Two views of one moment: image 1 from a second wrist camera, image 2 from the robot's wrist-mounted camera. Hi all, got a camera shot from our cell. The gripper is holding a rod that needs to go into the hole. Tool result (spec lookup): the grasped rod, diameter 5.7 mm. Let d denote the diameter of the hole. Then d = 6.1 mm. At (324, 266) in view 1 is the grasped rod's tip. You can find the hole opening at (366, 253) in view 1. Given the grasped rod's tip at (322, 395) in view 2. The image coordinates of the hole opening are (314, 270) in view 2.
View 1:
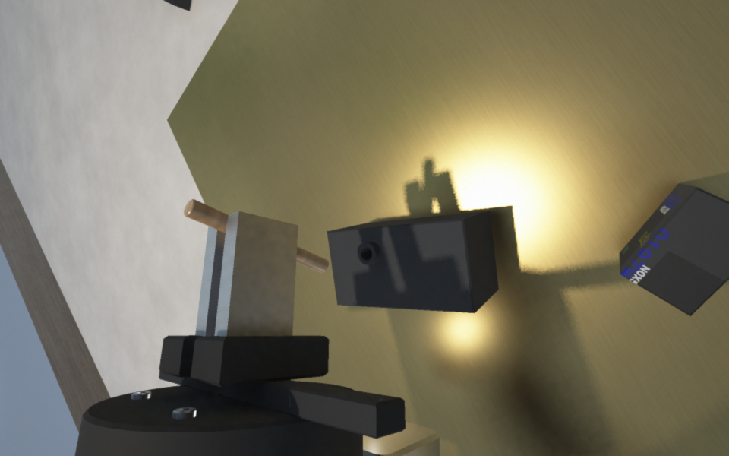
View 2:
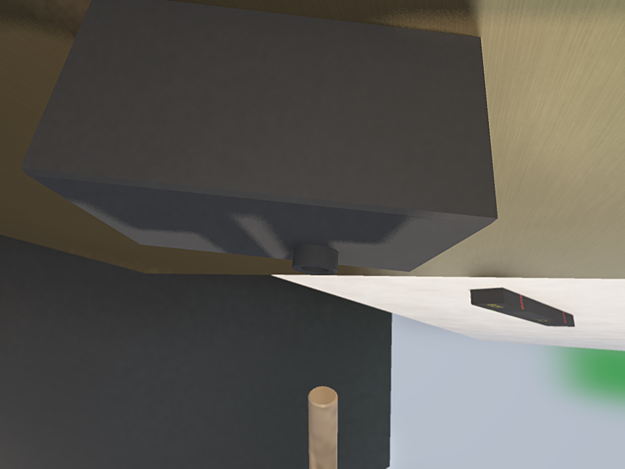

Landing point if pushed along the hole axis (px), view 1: (359, 254)
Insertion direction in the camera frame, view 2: [0.09, -0.95, 0.31]
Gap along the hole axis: 24.5 mm
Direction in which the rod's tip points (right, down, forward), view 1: [0.64, 0.38, 0.67]
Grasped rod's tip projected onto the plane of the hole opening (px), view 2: (332, 271)
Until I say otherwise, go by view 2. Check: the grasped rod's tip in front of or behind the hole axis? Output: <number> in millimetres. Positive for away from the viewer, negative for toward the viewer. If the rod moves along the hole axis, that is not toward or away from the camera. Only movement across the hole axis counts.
-0.1
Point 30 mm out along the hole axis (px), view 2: (300, 424)
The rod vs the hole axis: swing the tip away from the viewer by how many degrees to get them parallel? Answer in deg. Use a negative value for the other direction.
31
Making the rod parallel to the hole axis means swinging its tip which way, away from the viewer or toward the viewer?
Away
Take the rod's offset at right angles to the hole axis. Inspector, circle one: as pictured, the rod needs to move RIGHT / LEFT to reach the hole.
Left
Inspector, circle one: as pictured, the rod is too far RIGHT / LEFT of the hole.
Right
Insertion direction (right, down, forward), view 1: [0.56, -0.13, 0.82]
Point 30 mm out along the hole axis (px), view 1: (322, 268)
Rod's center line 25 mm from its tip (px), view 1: (273, 244)
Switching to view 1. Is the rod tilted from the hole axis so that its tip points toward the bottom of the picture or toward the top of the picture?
Down
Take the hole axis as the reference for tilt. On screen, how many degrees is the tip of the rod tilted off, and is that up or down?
31°, down
